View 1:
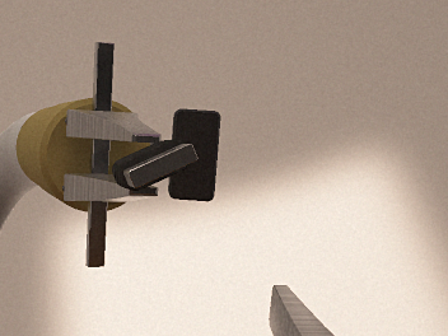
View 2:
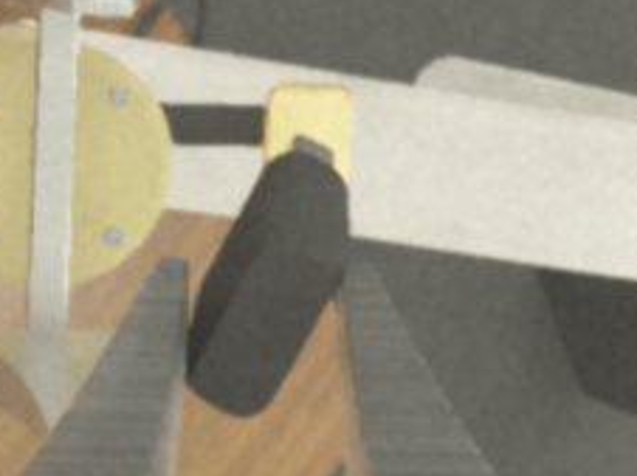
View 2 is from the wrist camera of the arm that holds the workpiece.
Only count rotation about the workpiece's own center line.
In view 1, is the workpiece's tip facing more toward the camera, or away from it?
Toward
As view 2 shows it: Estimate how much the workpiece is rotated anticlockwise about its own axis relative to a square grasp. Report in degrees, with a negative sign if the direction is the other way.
-26
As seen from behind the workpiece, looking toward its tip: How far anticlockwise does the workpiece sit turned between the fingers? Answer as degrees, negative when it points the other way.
-26
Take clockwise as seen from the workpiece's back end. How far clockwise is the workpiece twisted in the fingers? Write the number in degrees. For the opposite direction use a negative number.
26
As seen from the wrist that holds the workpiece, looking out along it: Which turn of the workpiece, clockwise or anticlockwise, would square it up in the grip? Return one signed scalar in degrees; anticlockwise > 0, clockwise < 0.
26
